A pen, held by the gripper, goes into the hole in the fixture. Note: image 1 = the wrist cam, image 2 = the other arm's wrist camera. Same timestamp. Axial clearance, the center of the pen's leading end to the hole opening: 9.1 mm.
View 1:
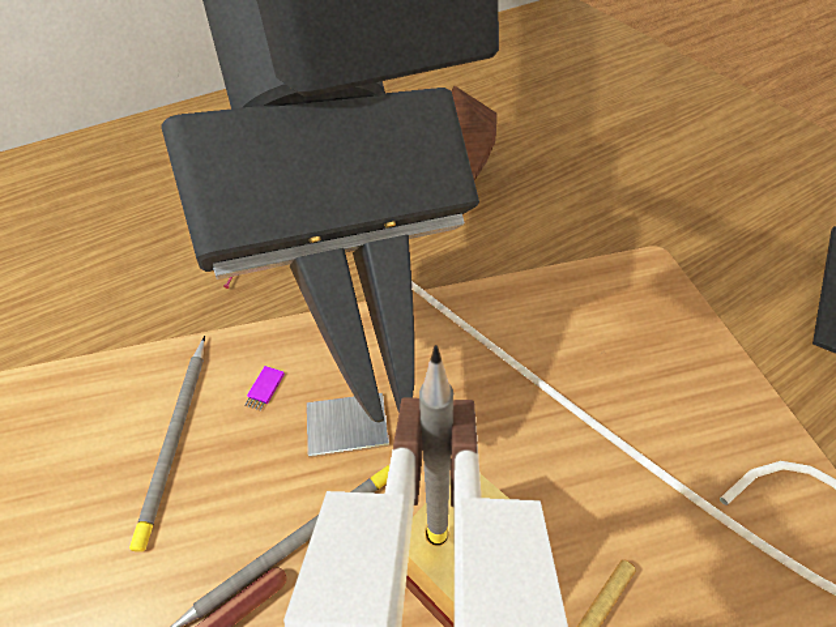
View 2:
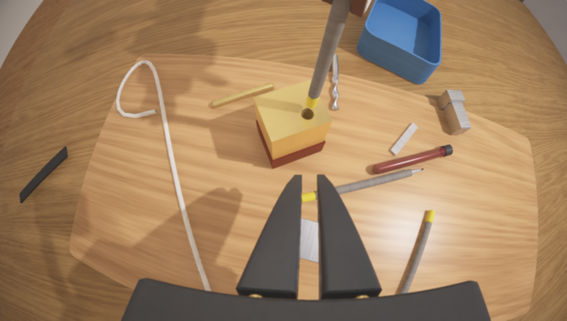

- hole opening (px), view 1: x=437, y=532
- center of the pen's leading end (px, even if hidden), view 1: x=437, y=533
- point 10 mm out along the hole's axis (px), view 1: x=438, y=526
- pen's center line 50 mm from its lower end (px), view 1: x=437, y=491
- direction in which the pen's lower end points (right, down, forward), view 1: [0.03, 0.61, 0.79]
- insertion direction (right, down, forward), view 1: [-0.01, 0.61, 0.79]
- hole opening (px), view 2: x=307, y=113
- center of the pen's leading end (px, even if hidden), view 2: x=310, y=104
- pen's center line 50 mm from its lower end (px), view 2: x=325, y=58
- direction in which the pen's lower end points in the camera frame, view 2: [-0.06, 0.29, 0.96]
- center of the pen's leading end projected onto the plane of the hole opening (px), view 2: x=309, y=110
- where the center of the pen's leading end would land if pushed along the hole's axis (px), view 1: x=436, y=539
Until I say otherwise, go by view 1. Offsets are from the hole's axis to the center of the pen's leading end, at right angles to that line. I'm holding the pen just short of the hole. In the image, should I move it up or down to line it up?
up
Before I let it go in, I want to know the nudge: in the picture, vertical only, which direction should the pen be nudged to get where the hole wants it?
Up
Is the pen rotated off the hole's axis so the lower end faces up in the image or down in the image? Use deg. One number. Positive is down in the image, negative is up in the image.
0
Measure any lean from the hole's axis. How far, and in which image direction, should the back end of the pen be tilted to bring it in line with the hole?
3° to the right
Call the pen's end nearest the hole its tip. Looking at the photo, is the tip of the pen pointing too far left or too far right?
It's pointing too far right.
